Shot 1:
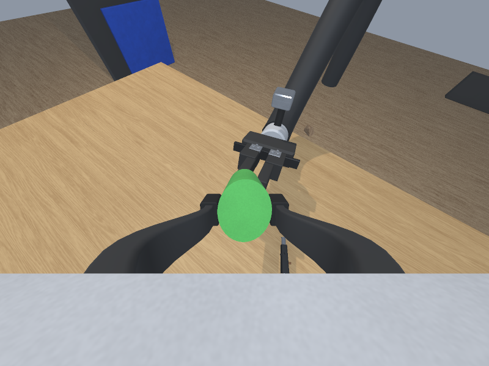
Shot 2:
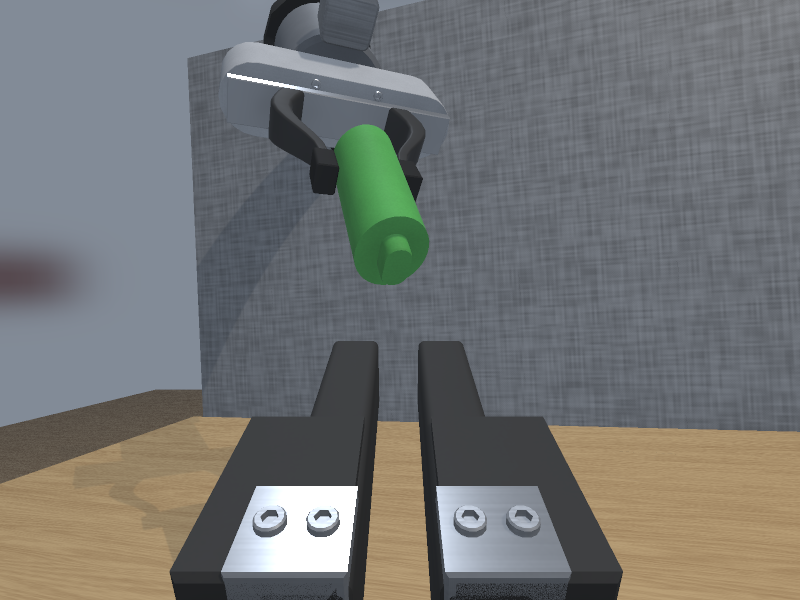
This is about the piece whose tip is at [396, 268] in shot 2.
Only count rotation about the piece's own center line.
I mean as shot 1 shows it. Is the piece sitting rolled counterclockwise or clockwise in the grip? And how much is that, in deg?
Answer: Clockwise, 6°
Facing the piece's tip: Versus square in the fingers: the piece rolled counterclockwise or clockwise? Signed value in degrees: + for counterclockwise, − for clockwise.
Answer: 6
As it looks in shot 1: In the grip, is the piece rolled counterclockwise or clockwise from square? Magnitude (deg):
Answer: Clockwise, 6°
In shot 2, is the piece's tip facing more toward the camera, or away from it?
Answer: Toward
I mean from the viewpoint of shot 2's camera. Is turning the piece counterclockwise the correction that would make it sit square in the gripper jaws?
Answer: No
